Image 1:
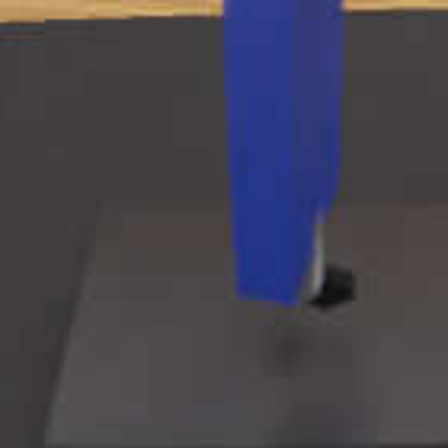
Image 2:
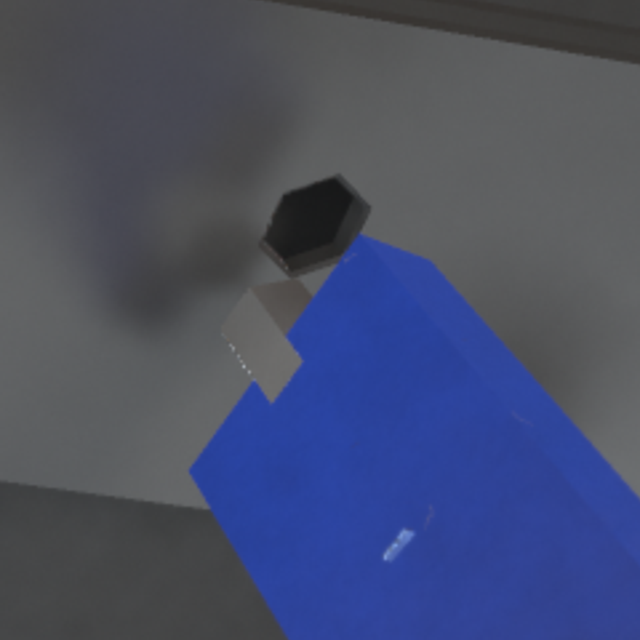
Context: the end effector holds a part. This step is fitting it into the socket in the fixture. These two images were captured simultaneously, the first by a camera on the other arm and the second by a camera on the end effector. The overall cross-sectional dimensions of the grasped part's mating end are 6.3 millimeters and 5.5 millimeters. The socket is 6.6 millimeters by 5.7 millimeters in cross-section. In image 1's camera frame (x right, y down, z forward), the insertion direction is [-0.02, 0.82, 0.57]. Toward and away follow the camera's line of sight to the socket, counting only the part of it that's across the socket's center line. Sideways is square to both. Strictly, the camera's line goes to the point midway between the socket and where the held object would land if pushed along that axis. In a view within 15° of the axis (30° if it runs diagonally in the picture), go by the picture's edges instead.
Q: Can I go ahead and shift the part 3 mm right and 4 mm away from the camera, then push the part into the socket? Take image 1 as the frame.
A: No. Swing the part's tail end 4° left and 3° away from the camera, pivoting on its tip. Roll it 12° counterclockwise, as seen from its tail end. Then make that move, and push it straight in.

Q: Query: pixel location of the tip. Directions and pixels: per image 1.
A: [291, 283]

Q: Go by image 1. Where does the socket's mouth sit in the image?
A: [325, 286]

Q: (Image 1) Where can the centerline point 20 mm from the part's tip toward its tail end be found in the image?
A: [289, 123]

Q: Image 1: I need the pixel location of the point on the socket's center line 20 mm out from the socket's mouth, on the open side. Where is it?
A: [311, 129]

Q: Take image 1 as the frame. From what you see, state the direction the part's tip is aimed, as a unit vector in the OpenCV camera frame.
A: [-0.09, 0.79, 0.60]

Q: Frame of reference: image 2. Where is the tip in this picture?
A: [267, 318]

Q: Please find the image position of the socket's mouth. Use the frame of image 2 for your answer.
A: [314, 227]

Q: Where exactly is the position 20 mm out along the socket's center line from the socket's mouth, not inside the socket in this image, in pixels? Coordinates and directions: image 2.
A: [428, 371]

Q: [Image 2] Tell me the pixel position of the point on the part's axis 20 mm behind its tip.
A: [392, 491]

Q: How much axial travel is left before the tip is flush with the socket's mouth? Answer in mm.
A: 5 mm

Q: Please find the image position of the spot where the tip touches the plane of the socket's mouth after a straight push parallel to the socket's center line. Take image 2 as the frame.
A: [244, 286]

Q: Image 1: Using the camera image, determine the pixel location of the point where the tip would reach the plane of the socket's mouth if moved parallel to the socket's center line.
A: [295, 318]
